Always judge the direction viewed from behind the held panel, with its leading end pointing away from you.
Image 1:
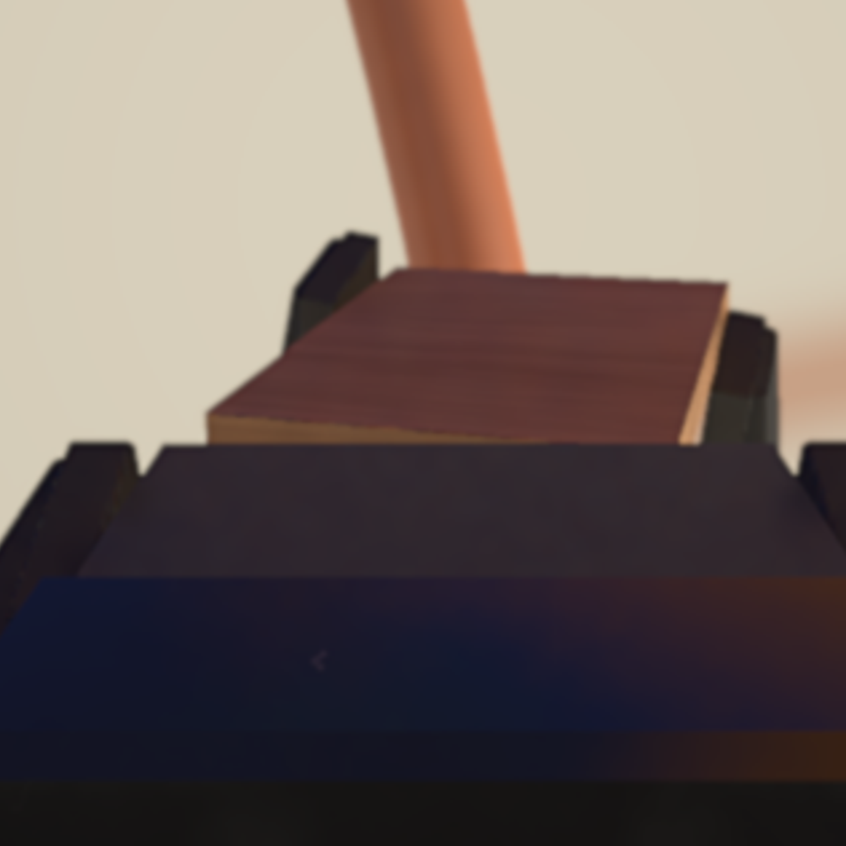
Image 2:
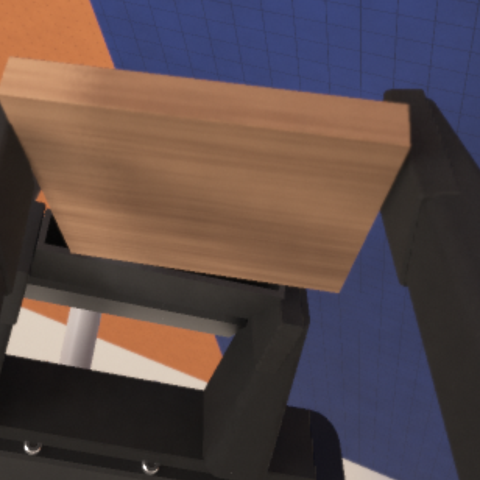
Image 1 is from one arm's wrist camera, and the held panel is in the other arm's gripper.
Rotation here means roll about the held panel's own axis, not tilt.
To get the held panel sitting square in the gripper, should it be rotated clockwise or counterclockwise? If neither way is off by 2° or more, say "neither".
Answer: counterclockwise
